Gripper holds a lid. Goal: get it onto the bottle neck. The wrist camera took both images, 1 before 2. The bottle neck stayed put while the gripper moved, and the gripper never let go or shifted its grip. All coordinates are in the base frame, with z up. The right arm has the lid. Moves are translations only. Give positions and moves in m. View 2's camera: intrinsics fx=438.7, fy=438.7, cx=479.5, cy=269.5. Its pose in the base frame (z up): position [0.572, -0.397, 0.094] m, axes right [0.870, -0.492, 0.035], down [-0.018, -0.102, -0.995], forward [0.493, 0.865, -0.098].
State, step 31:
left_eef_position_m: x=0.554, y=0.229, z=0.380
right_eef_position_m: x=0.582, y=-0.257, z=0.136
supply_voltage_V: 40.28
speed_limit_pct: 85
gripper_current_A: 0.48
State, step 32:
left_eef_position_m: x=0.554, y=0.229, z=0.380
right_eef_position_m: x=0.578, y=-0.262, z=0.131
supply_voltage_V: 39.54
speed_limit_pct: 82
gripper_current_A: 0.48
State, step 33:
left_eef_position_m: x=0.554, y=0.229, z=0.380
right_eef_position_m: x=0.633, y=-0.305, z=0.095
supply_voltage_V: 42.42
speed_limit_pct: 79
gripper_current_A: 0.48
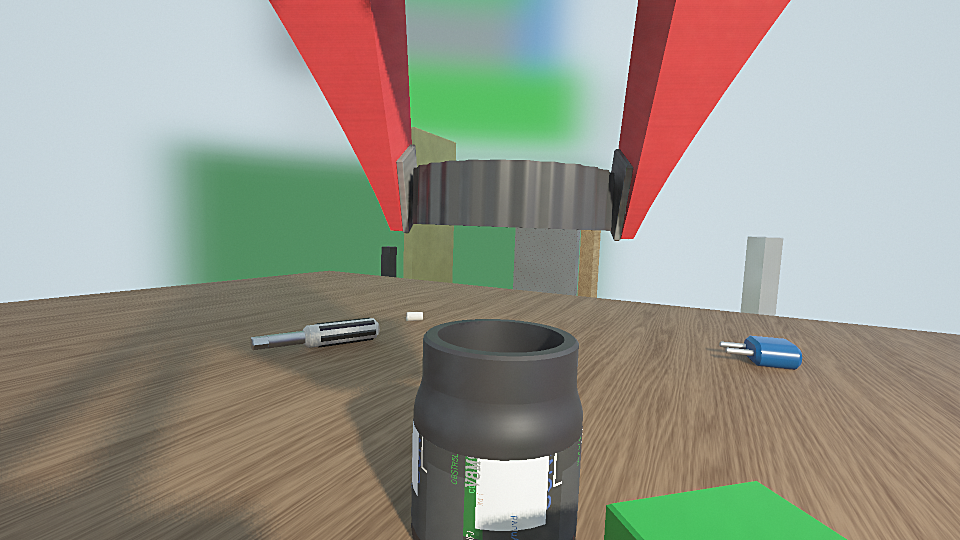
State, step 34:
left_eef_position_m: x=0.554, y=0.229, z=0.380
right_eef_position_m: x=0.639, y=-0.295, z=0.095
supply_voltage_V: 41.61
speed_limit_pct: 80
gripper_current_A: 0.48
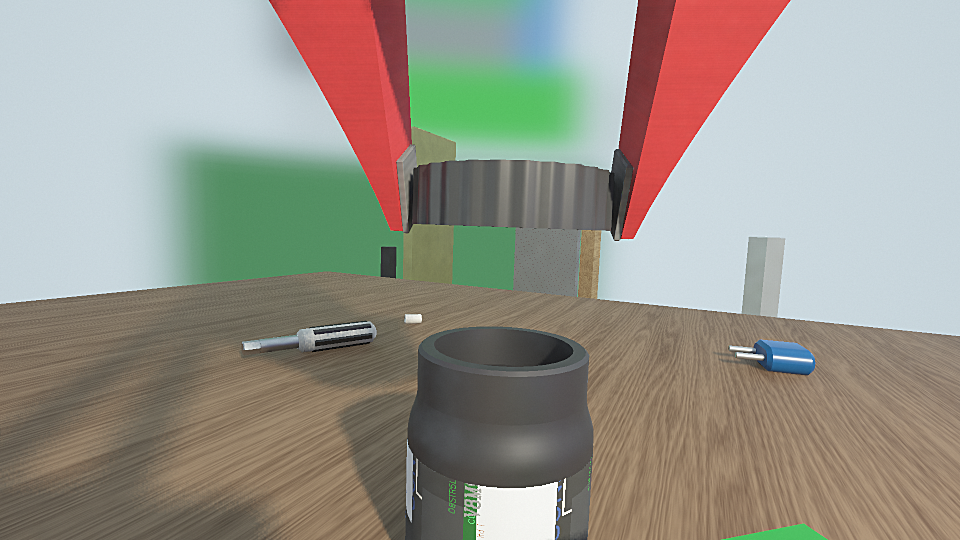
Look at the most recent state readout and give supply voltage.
41.61 V

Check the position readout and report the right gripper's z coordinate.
0.095

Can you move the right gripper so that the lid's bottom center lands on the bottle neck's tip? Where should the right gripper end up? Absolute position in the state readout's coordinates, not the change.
x=0.638, y=-0.295, z=0.062
